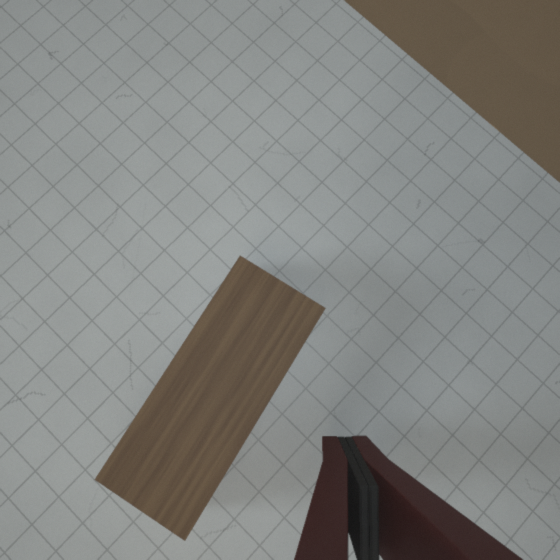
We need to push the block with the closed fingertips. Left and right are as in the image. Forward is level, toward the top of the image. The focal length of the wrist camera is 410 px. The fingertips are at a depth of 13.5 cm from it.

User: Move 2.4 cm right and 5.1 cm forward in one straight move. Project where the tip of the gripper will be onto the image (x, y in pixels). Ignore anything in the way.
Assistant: (409, 312)

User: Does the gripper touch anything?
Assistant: No.
